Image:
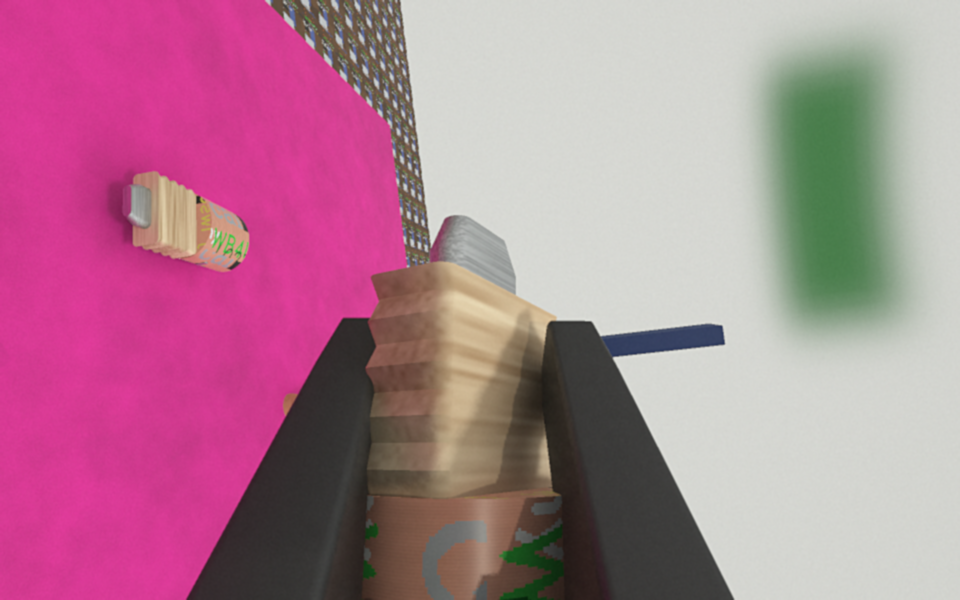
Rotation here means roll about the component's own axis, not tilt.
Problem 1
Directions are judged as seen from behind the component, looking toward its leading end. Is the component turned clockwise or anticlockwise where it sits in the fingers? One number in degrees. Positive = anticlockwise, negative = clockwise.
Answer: 32

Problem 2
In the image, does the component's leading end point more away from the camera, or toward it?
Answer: Away
